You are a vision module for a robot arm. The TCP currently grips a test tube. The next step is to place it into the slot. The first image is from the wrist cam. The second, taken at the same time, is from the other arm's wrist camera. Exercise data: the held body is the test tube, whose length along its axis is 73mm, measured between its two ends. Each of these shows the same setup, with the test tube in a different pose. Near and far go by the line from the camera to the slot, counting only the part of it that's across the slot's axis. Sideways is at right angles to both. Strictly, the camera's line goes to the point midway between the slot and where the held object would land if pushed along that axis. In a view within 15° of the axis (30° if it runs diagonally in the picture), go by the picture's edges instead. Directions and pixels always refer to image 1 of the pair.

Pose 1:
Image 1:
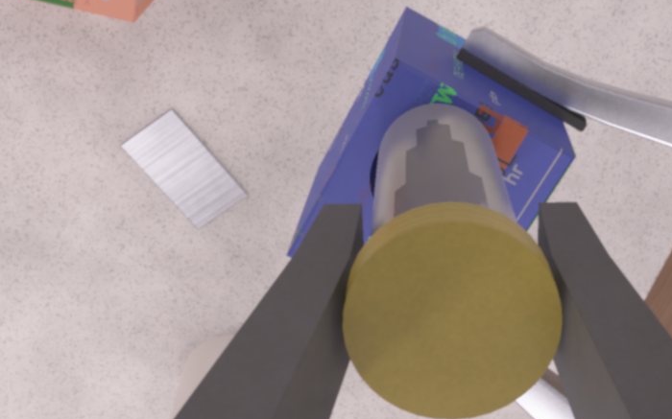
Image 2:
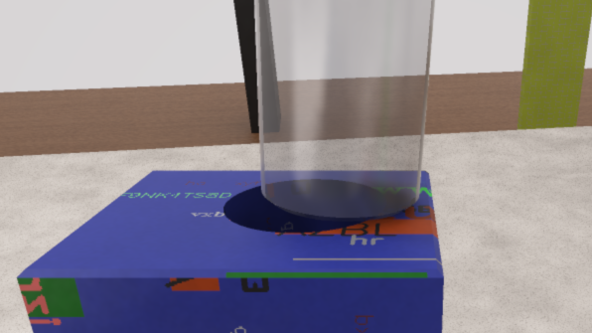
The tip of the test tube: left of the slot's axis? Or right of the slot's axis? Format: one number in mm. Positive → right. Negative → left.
2

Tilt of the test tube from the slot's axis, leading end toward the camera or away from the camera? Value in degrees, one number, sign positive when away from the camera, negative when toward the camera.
3.1

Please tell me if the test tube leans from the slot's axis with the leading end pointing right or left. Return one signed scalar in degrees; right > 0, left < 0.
-2.1

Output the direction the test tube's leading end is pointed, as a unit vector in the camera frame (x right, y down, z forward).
[-0.04, -0.33, 0.94]

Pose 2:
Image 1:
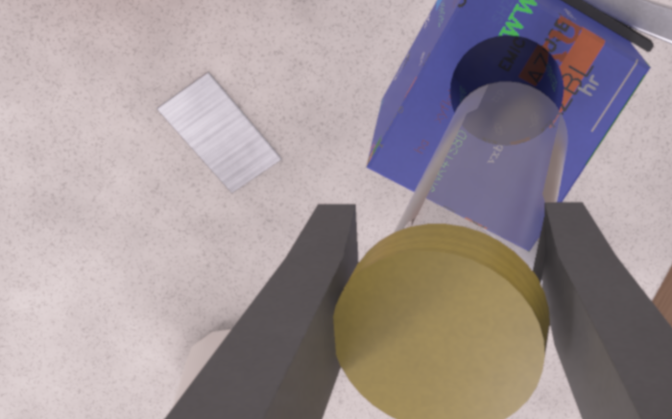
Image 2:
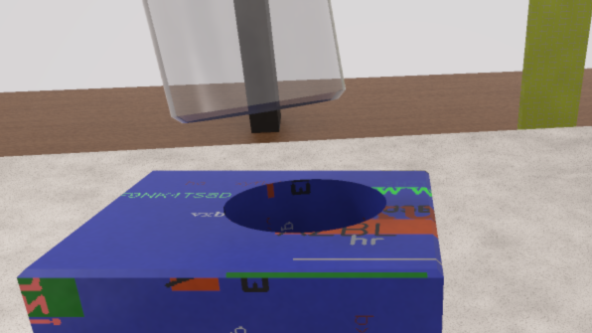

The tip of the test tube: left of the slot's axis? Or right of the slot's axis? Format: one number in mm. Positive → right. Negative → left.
-1

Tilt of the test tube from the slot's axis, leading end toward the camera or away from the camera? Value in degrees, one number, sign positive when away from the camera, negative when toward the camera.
-1.2

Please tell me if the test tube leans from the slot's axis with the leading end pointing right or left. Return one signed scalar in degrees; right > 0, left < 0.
11.3

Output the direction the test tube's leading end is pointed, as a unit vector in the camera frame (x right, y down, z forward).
[0.19, -0.43, 0.89]

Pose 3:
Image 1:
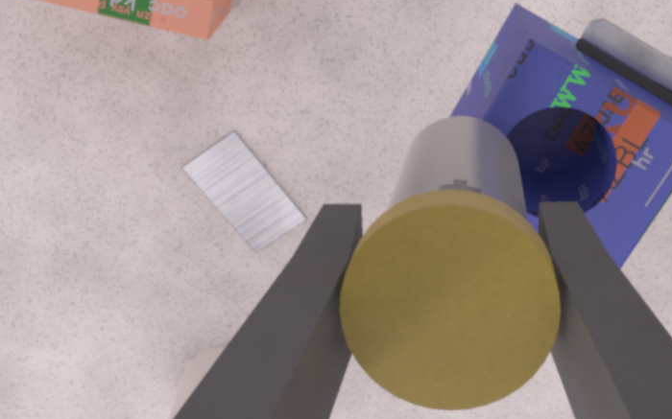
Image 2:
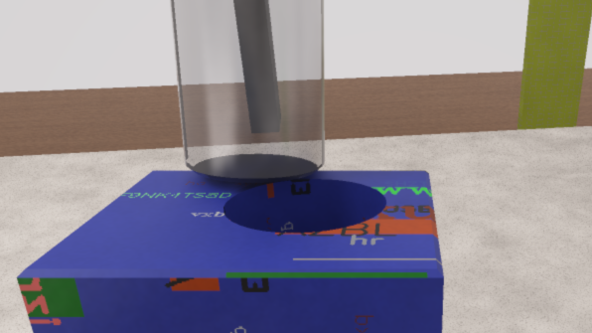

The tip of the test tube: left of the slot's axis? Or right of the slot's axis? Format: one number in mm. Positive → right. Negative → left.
-19

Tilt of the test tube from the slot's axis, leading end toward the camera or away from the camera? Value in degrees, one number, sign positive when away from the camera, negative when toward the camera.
3.6

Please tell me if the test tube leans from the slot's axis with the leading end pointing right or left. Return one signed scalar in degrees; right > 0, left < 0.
0.4

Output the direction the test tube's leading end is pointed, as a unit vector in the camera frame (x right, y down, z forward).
[0.03, -0.27, 0.96]

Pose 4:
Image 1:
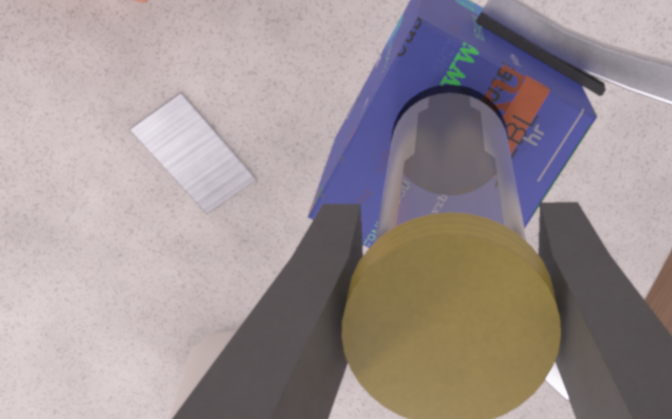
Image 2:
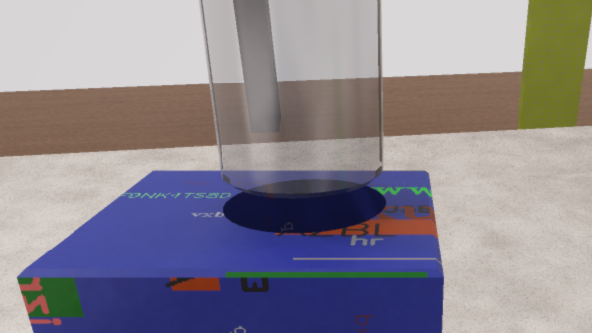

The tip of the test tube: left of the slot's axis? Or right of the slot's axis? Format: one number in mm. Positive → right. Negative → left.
0

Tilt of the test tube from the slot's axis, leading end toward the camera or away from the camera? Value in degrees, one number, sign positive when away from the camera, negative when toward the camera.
0.0

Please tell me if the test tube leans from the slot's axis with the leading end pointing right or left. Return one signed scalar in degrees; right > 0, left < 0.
0.0

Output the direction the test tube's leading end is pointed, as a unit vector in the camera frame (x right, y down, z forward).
[0.00, -0.38, 0.93]

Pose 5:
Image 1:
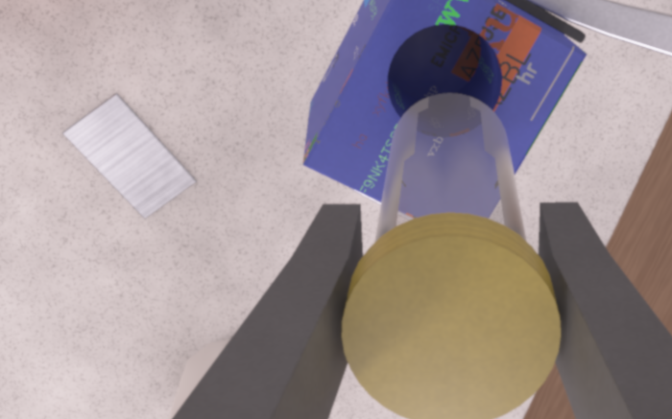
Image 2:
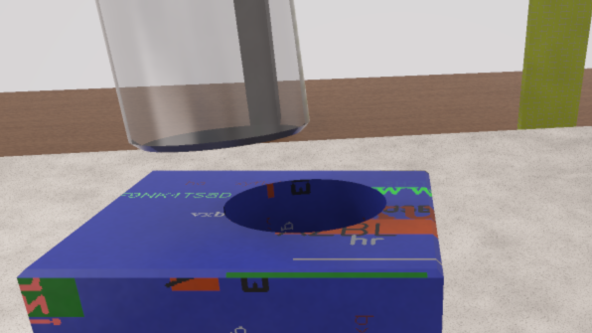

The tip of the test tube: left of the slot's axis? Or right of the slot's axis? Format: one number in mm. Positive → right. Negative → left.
-4

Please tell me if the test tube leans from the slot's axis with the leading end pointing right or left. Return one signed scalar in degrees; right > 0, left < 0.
6.3

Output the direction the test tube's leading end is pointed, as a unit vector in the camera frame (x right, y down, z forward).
[0.00, -0.38, 0.93]

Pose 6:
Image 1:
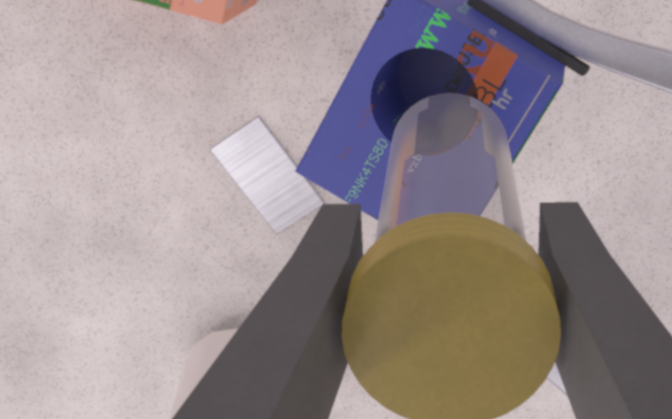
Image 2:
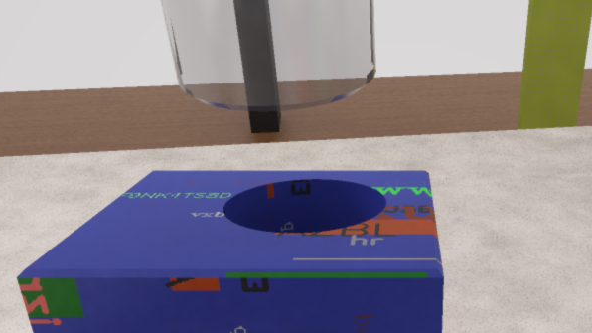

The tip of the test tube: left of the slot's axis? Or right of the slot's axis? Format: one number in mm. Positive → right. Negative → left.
8

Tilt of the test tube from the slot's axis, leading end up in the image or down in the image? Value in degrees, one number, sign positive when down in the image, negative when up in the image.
-5.0

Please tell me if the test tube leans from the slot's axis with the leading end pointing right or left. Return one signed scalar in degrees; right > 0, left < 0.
-7.9

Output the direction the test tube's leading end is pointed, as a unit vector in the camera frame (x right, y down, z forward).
[0.00, -0.38, 0.93]
